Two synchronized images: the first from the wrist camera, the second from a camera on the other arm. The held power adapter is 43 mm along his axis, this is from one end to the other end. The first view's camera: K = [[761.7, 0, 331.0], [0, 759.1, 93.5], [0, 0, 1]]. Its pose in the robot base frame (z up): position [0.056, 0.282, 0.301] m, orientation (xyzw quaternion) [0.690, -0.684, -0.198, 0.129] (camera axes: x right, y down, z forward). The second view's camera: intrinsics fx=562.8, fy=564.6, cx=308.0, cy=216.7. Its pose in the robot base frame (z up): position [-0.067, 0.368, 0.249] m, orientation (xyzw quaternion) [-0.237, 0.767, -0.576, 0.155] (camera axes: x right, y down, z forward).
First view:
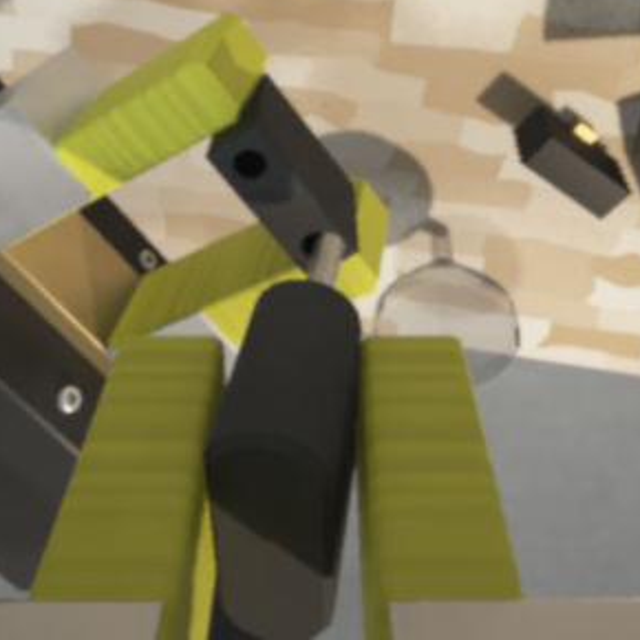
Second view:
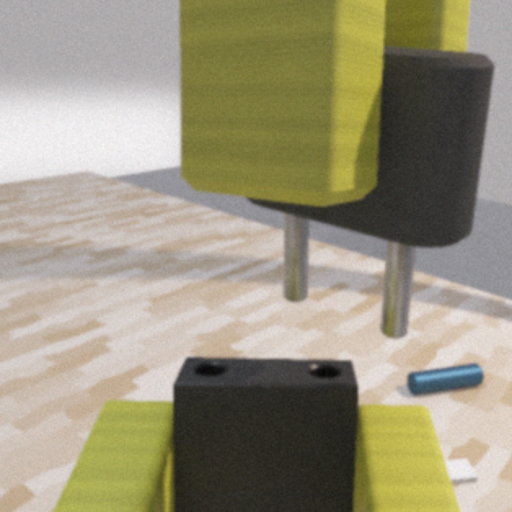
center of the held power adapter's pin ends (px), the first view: [330, 289]
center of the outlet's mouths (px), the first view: [284, 207]
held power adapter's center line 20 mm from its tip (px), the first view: [307, 390]
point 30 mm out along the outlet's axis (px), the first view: [273, 326]
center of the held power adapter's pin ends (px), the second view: [341, 314]
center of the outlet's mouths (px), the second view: [267, 369]
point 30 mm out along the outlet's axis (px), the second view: [271, 190]
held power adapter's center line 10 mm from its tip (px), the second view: [344, 260]
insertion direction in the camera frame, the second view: [-0.03, 0.99, 0.16]
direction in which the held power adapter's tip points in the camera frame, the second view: [-0.02, 0.94, 0.35]
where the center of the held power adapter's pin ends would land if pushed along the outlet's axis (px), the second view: [339, 369]
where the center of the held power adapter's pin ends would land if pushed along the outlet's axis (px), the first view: [329, 254]
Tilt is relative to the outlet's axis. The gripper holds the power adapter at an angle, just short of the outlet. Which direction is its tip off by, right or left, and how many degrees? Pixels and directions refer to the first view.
Right, 9 degrees
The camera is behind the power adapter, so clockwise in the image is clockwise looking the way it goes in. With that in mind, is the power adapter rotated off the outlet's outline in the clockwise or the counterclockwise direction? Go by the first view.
It's rotated off in the clockwise direction.
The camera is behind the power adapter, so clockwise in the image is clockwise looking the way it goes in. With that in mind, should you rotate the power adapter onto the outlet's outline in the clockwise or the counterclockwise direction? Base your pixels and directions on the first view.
Rotate it in the counterclockwise direction.
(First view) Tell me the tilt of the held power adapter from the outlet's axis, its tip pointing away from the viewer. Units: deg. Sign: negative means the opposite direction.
-7
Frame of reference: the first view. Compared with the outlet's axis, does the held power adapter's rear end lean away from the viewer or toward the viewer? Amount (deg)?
away, 7°
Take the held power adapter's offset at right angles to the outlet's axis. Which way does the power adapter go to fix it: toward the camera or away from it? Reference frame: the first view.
Toward the camera, 9.1 mm.
